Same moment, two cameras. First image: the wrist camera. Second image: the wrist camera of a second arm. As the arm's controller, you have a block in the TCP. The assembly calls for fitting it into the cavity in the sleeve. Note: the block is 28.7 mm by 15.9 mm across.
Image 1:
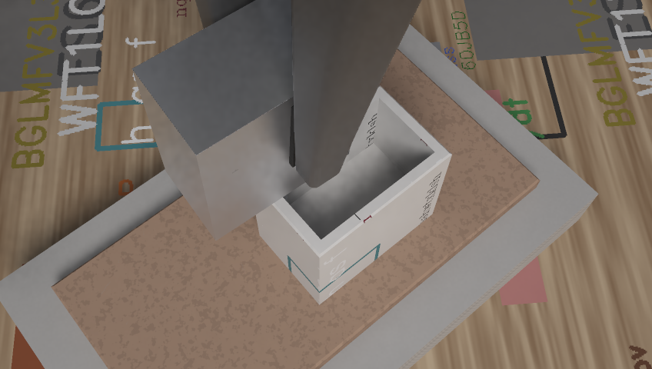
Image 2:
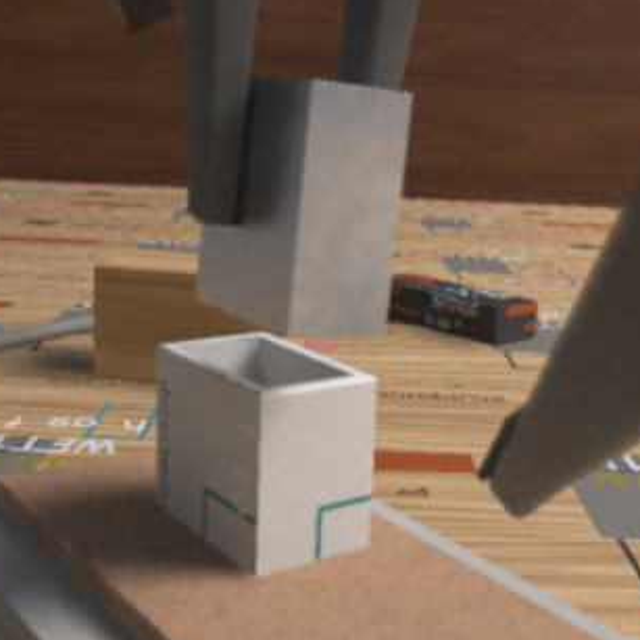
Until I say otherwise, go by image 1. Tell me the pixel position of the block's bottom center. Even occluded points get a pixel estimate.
[258, 162]
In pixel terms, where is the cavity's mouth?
[351, 165]
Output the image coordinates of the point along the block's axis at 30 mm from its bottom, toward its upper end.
[254, 73]
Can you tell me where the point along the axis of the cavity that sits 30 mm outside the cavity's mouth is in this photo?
[358, 76]
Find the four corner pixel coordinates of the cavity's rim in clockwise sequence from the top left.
[266, 178], [379, 97], [435, 152], [321, 239]
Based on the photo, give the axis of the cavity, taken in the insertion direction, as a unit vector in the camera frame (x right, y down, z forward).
[-0.01, 0.45, 0.89]
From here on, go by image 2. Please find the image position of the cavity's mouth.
[263, 360]
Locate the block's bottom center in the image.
[285, 317]
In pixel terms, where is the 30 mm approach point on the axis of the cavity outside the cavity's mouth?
[267, 178]
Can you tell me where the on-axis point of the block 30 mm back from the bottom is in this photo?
[306, 111]
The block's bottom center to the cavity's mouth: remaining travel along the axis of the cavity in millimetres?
11.4 mm
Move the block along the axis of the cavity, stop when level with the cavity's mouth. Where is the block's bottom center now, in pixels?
[283, 391]
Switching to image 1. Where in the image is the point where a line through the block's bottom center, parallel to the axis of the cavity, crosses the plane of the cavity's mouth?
[263, 190]
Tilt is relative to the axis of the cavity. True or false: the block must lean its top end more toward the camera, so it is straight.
False
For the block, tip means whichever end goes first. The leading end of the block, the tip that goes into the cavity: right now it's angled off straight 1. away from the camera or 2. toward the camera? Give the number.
1
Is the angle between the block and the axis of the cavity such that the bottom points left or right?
left
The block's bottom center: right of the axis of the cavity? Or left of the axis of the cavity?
left
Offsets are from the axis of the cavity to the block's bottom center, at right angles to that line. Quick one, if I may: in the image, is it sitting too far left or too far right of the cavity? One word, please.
left
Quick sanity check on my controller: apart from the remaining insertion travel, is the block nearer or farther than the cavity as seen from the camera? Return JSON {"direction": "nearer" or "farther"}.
{"direction": "nearer"}
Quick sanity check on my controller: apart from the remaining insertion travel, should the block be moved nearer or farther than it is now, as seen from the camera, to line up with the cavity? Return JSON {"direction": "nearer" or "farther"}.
{"direction": "farther"}
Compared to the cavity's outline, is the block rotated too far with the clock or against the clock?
with
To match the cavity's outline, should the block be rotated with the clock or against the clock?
against
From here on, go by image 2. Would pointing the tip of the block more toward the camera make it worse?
Yes
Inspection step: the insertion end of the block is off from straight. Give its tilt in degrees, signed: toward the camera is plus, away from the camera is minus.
3°
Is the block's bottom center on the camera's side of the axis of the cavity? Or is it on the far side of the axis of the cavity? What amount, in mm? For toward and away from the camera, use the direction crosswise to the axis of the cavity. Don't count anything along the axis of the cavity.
camera's side, 17.8 mm
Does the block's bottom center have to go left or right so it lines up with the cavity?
left
